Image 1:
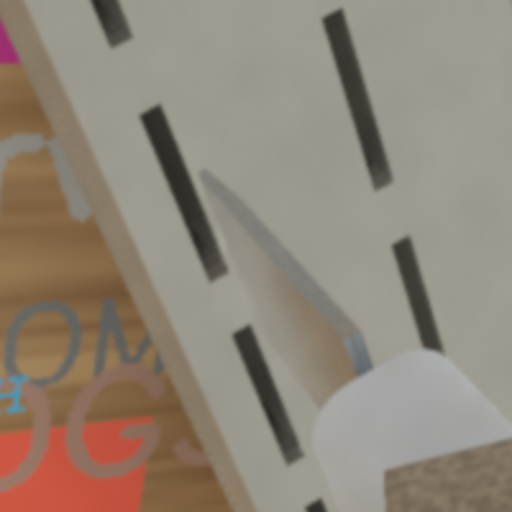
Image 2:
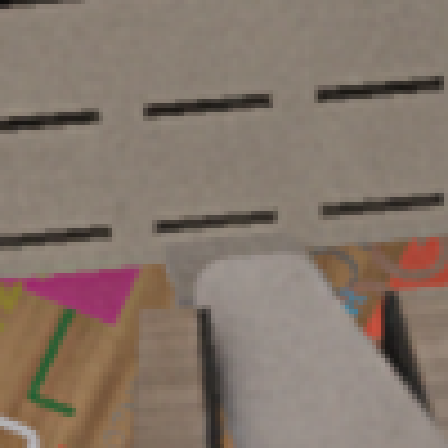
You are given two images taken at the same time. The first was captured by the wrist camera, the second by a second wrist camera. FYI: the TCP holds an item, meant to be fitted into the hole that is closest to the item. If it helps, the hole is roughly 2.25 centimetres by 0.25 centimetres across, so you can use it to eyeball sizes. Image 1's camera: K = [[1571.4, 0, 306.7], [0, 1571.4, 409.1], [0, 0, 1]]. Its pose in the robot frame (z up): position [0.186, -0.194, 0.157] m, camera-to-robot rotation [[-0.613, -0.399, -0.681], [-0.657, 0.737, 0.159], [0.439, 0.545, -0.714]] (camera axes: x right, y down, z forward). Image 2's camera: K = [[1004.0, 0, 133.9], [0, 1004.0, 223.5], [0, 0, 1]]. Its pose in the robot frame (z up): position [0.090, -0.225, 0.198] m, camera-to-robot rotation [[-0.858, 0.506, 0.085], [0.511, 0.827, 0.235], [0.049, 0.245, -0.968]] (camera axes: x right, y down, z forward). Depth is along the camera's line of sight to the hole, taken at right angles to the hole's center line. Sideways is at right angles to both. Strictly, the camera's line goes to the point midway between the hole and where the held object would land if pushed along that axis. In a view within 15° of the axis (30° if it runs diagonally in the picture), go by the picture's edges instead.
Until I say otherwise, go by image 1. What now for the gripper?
It's lined up and straight, so push it straight in.

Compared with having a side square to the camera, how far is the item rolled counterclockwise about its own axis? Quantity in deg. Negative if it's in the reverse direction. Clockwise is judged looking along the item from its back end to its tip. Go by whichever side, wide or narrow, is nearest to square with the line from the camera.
-15
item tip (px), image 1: [234, 251]
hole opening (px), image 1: [186, 197]
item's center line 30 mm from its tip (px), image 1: [378, 421]
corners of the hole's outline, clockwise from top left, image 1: [138, 114], [160, 103], [229, 272], [209, 283]
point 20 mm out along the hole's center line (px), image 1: [268, 293]
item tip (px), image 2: [224, 239]
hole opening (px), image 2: [216, 221]
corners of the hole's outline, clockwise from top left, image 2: [153, 221], [277, 208], [278, 222], [154, 234]
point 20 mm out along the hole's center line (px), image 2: [232, 252]
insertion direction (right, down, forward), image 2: [-0.05, -0.24, 0.97]
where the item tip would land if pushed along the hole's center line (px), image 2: [215, 221]
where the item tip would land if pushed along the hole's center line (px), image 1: [186, 196]

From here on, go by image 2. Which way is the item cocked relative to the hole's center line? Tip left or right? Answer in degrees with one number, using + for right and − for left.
0
